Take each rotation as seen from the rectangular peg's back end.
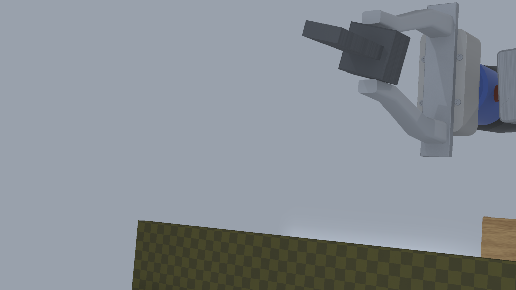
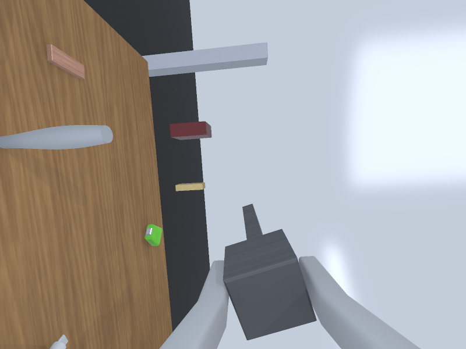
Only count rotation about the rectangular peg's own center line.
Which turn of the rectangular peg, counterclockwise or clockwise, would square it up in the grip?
clockwise

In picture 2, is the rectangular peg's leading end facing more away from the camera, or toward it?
away

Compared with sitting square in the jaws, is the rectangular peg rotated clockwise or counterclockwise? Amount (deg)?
counterclockwise, 15°
